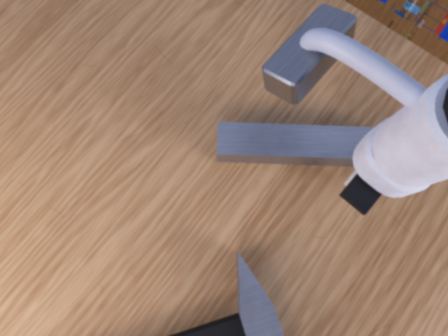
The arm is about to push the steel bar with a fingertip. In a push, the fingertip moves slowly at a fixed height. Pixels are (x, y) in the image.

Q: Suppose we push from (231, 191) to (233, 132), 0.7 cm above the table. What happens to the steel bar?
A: It slides, and turns clockwise by about 20° (seen from above).
